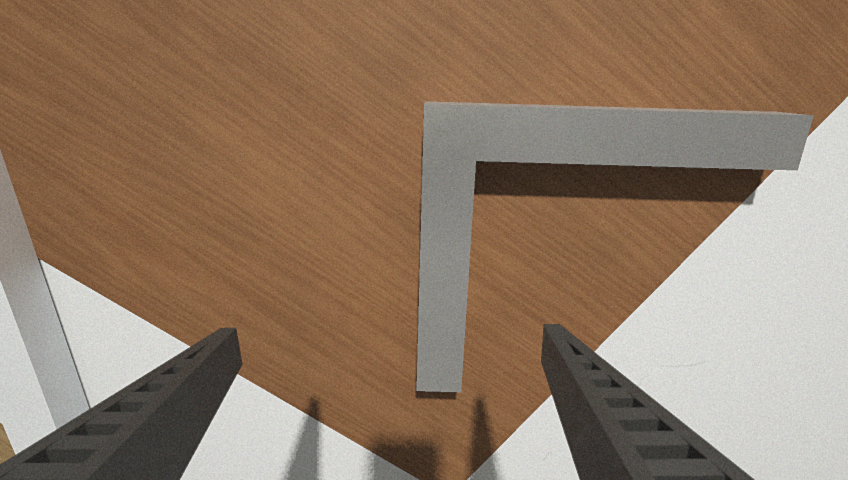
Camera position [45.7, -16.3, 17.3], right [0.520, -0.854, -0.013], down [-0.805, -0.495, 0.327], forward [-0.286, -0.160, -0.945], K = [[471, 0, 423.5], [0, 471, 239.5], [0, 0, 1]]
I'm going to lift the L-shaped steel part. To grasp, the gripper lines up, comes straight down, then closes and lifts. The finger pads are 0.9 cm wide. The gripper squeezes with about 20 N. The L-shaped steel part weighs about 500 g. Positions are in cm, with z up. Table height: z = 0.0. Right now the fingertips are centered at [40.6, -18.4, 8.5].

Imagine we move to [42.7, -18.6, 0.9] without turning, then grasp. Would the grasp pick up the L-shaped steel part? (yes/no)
yes
